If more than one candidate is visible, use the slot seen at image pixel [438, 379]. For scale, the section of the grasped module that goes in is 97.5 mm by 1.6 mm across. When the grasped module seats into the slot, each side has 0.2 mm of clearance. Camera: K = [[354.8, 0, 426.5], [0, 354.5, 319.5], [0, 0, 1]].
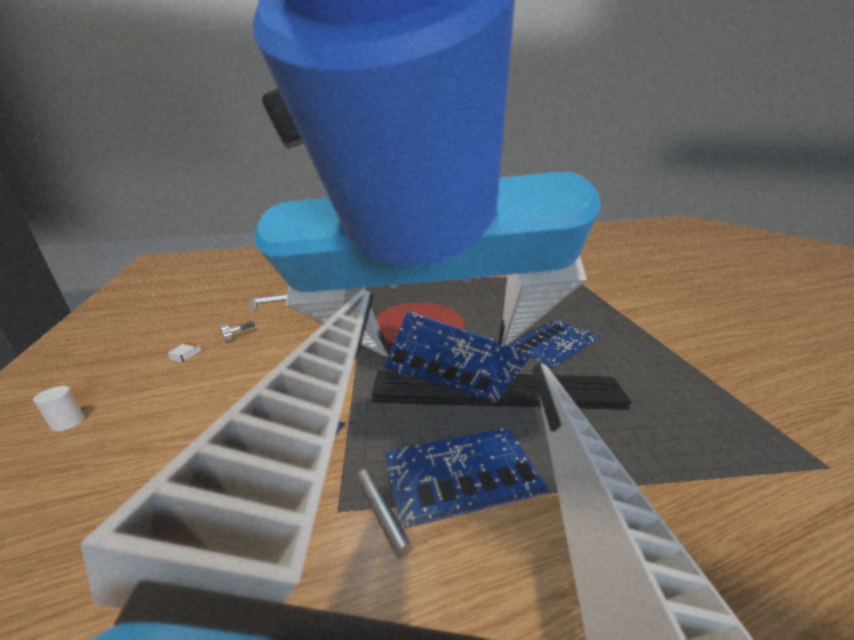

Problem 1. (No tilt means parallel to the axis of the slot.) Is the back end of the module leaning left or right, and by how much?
Right, 19.8°

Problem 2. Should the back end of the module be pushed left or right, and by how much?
Left, 19.8°

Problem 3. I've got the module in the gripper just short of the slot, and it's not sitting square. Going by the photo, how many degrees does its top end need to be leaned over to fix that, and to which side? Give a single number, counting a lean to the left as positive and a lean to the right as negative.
19.8°

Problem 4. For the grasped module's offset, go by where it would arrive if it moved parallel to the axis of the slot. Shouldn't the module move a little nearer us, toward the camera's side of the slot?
No

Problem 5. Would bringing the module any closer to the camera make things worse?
Yes

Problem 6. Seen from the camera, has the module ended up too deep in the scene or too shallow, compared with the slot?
Too shallow

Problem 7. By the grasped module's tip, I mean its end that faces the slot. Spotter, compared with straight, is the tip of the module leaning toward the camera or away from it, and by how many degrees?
Away from the camera, 9.3°

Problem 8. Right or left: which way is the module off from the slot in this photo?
It's off to the right.
